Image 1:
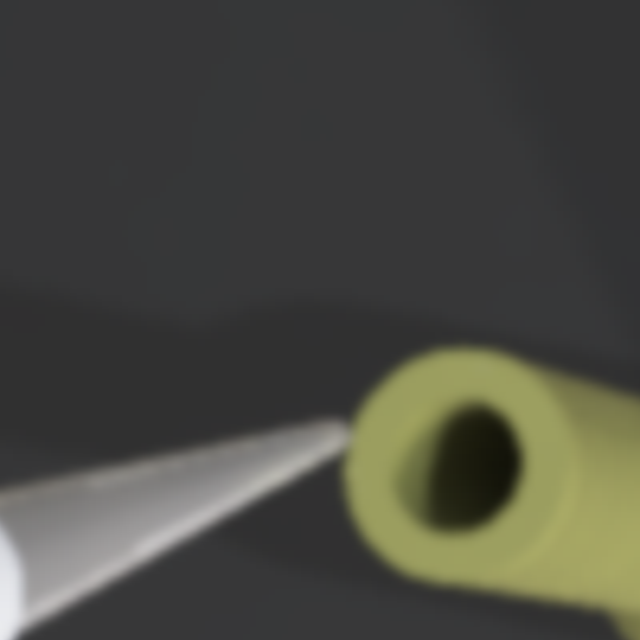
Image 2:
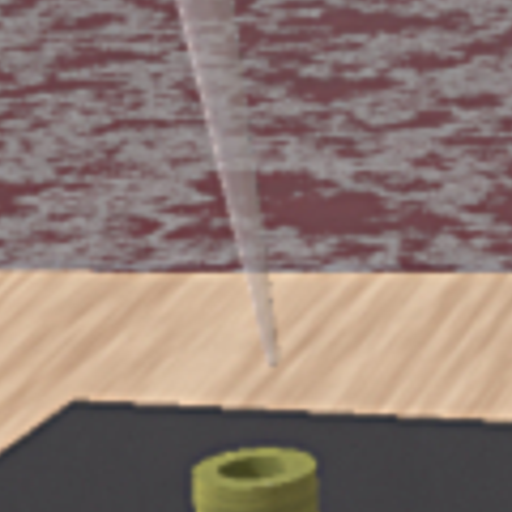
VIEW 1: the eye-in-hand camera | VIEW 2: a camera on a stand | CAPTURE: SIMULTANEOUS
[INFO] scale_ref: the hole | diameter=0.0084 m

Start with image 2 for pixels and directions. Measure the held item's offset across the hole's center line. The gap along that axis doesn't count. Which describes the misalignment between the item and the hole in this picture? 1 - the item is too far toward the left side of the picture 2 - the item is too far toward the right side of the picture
2
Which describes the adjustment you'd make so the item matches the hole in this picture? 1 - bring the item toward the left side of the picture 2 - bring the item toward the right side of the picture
1
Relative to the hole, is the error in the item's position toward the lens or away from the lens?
Away from the lens
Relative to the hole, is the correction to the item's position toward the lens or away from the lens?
Toward the lens
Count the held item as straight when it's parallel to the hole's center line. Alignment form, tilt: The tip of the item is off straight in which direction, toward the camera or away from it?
The tip is off straight by 11° toward the camera.
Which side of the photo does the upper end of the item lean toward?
The left.
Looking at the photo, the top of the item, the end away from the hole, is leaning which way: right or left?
left
